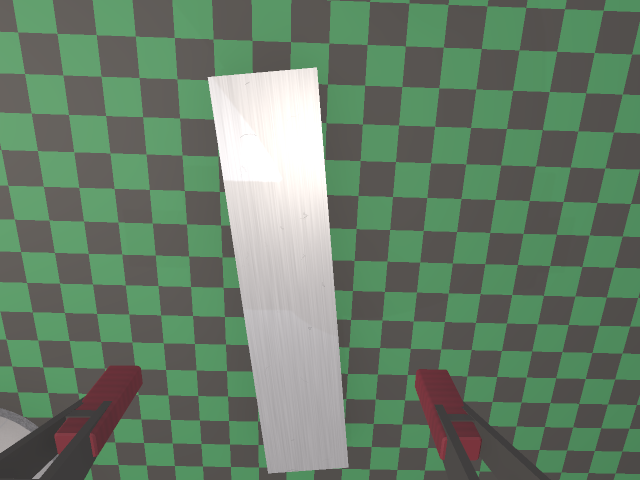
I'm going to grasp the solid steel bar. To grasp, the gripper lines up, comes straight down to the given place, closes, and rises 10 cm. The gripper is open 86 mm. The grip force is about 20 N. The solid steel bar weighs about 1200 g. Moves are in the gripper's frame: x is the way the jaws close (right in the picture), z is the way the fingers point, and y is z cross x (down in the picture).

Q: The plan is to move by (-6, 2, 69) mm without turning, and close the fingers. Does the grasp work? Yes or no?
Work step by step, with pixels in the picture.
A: Open fingertips: (187, 290) and (369, 293)
Their height above the table: 9 mm
Way in: clear.
The fingers overlap it by 10 mm from their tips.
Width at the pads: 42 mm
Once gripped, the pads press on it about 5° from head-on.
Weight: about 1200 g
Center of mass: (290, 293), 1 mm horizontally from the middle of where it's gripped
The pads can hold that.
Answer: Yes
